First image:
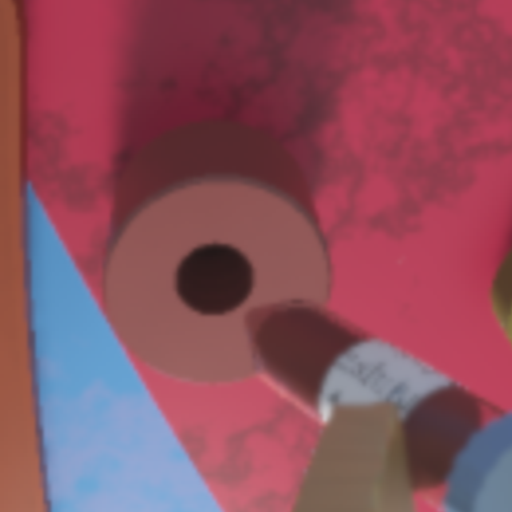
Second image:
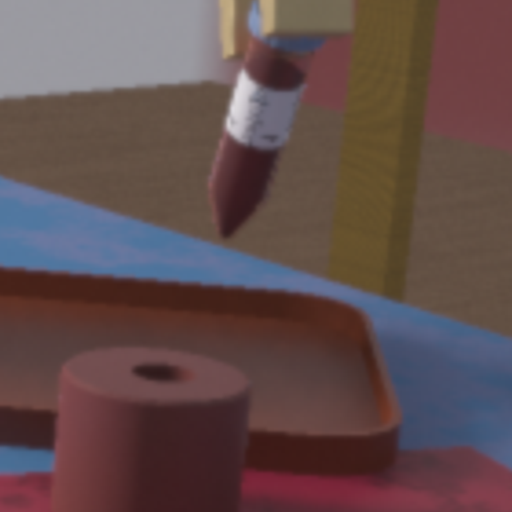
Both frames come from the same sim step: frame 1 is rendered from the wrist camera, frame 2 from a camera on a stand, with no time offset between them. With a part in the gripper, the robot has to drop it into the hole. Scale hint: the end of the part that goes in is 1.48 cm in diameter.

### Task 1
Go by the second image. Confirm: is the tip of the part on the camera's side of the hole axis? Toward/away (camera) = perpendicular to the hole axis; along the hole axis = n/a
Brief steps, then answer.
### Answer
The second image: tip at (224, 236), hole at (163, 373)
The first image: tip at (253, 317), hole at (214, 279)
Let g be the gap along the axis, d the offset away from the second image's camera, and s the offset to the right in the second image
s ≈ 11.9 mm
In the second image it looks 35.6 mm out along the axis: 0.96 g + 0.28 d = 35.6
In the first image it looks 5.9 mm across the axis (right is positive): -0.99 d + 0.16 s = 5.9
Solving: g = 38.3 mm, d = -4.0 mm
So: Yes
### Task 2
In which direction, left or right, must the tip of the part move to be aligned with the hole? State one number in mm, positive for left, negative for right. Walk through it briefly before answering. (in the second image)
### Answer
Tip at (224, 236), hole at (163, 373)
Gap along the axis ≈ 38.3 mm
Pushed straight in, it lands at (210, 382)
Its miss has a component of 47.8 px right
Scale that way ≈ 4.0 px/mm
Offset = 47.8 / 4.0 = 12.0 mm
So: 12.0
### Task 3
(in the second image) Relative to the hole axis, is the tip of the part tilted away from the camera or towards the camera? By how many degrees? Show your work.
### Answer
If it were straight, the part would be seen about 77° from end-on
It's seen about 54° from end-on
Its back end leans 77 - 54 = 23° towards the camera, so its tip points away from the camera
So: 23° away
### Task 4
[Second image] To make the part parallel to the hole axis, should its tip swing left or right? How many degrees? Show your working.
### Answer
Tip at (224, 236)
50 mm back along its center line: (274, 71)
If it were straight, that would be at (244, 37)
The difference has a component of 32.4 px right
At about 4.26 px/mm, that's 32.4 / 4.26 = 7.6 mm
Its back end leans asin(7.6 / 50) = 9° that way, so its tip points left
So: 9° right
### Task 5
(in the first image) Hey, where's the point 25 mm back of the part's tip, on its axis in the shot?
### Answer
(335, 371)
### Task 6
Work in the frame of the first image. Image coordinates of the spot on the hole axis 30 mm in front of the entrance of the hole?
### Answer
(221, 354)
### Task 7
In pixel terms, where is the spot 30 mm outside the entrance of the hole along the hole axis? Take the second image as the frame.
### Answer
(173, 260)
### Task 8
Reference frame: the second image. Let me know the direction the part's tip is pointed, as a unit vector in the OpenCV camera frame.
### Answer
[-0.10, 0.77, 0.63]
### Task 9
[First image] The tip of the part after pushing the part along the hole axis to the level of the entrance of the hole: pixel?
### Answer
(240, 226)
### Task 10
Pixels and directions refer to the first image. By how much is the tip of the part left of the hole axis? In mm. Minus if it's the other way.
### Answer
-6.3
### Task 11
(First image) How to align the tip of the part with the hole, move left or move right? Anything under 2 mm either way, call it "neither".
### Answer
Left
